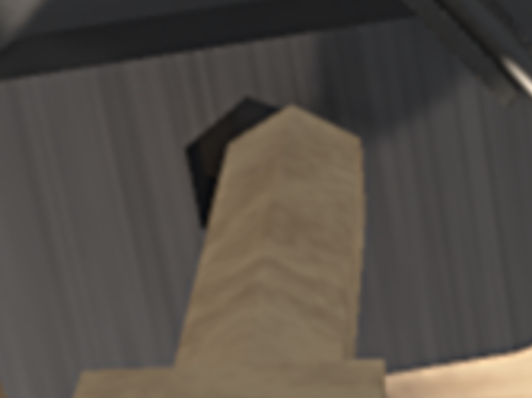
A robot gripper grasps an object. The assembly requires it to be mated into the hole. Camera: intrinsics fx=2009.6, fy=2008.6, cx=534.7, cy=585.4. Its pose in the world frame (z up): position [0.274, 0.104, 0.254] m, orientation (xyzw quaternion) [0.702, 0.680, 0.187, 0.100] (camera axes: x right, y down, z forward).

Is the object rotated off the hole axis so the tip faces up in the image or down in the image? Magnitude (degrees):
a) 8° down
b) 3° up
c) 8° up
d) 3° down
c

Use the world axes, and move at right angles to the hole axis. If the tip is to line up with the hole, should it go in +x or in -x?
+x

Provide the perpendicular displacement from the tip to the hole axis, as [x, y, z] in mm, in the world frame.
[2.0, -3.8, 0.0]

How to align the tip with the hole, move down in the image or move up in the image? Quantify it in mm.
2.0 mm down

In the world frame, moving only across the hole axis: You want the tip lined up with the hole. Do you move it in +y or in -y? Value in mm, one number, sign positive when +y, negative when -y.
-3.8

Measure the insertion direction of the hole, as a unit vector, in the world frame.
[0.00, 0.00, -1.00]

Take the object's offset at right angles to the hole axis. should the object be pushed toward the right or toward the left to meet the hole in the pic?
toward the left

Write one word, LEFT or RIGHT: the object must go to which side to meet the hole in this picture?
LEFT

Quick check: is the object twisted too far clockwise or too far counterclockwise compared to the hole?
clockwise

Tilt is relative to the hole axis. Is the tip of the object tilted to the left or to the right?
The tip is tilted to the right.

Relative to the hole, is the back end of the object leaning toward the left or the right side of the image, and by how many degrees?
Toward the left side, 5 degrees

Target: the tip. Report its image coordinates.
(298, 177)

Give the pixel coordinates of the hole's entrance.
(262, 177)

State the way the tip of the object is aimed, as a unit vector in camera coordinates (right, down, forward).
[-0.05, -0.52, 0.85]

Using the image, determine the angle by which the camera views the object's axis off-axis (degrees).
20

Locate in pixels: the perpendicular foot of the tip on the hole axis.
(262, 198)

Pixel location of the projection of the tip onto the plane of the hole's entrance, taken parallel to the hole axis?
(296, 157)

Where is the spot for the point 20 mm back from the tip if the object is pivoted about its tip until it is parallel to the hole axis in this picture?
(302, 222)

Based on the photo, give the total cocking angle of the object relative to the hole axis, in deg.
9
